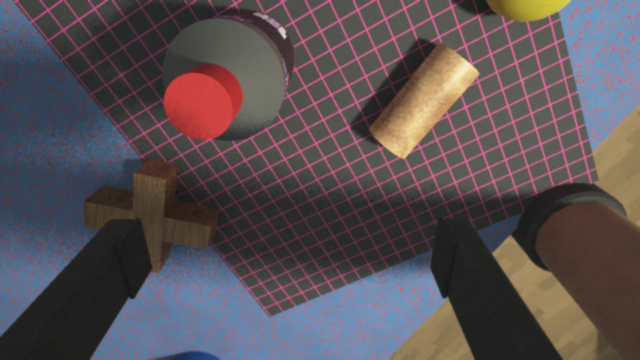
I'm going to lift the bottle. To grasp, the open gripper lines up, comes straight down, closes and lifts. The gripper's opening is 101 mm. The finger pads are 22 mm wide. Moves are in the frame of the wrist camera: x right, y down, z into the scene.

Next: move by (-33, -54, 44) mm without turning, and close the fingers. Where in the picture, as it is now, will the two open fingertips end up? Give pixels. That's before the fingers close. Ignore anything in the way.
(120, 111) and (335, 111)

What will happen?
It's held firmly, and lifts cleanly.
